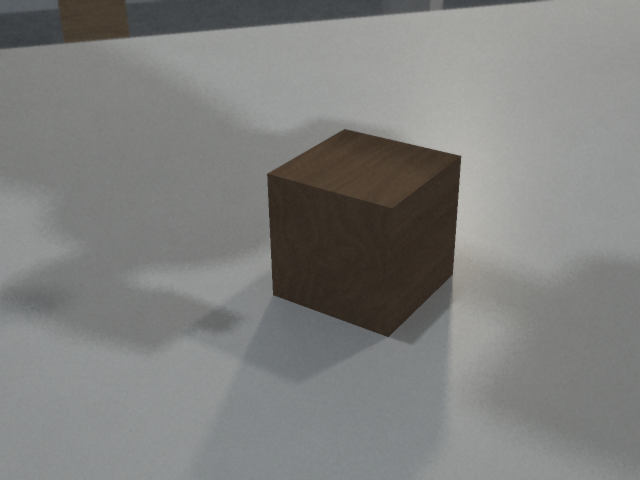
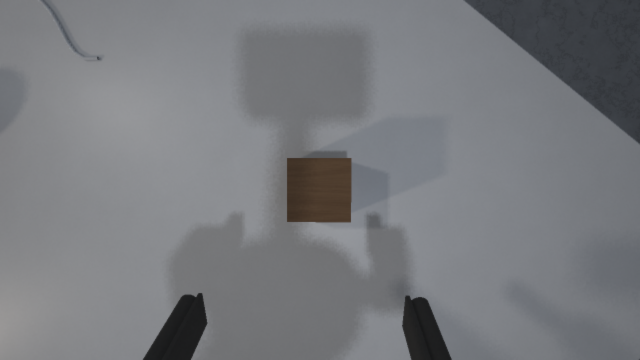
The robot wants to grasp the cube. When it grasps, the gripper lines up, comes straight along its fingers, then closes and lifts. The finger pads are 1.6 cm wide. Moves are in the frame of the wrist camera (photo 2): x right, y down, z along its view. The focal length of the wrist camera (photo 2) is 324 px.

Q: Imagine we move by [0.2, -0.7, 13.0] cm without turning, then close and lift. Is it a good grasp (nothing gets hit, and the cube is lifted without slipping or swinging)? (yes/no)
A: no

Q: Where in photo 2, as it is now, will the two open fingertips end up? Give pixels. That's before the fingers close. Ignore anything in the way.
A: [263, 235] and [363, 236]

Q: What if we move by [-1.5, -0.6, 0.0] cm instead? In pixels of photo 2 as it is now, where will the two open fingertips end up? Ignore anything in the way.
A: [168, 292] and [365, 295]

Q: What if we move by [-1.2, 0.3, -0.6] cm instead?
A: [169, 320] and [376, 323]

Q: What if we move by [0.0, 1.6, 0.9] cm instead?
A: [212, 337] and [398, 339]

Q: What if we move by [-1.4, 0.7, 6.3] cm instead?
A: [219, 278] and [353, 279]

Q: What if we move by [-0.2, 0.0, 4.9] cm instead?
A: [232, 273] and [376, 275]

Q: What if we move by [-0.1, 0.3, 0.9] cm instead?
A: [210, 306] and [395, 309]

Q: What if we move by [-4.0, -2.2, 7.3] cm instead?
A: [182, 227] and [309, 228]
